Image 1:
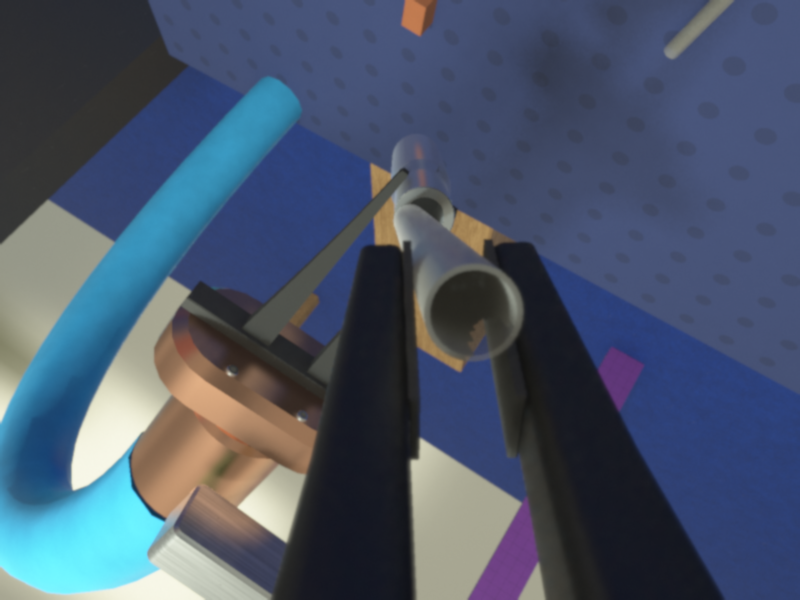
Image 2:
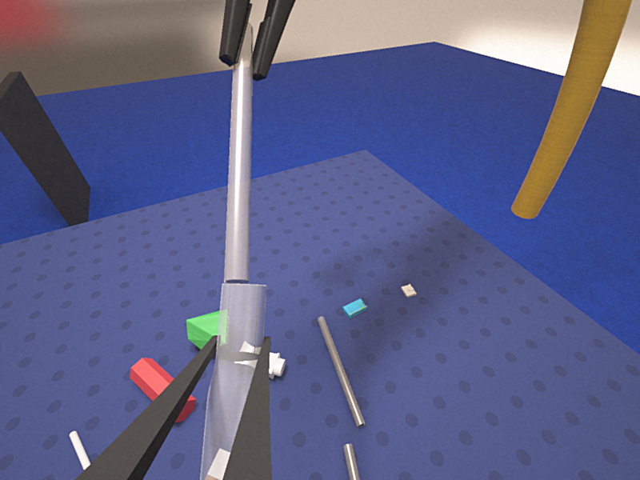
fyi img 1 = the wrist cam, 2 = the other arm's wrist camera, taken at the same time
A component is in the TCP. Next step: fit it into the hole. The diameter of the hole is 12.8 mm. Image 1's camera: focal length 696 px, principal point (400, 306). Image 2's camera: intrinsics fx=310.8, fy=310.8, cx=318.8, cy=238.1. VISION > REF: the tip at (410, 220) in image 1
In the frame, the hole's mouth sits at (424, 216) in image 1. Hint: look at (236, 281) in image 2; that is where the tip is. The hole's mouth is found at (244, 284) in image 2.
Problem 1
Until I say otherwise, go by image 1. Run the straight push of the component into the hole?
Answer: No. Tilt the component's back end 10° down in the image, pivoting on its tip. Move the component 4.6 mm right and 1.1 mm up in the image. Then push it straight in.
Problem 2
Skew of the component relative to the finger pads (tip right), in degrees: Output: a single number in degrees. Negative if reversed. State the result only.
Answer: -1
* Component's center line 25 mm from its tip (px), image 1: (414, 226)
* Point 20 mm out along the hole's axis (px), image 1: (426, 232)
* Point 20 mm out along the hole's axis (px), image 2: (248, 240)
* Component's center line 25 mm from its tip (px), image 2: (238, 228)
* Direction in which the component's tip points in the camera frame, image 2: [0.06, 0.95, -0.32]
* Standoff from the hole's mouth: 1.1 mm
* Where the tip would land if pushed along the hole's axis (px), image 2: (236, 283)
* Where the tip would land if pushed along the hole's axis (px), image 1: (410, 220)
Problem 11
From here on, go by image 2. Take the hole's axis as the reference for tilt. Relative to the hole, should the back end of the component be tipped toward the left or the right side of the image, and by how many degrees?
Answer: Toward the right side, 3 degrees
